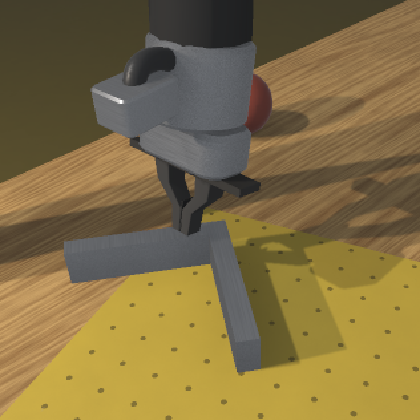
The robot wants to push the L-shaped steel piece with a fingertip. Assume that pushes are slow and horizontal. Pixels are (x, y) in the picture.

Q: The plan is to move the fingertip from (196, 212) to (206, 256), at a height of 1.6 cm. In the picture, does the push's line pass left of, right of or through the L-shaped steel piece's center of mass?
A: Right of it

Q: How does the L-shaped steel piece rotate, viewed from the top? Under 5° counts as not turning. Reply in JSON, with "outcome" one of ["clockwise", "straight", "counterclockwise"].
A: {"outcome": "clockwise"}
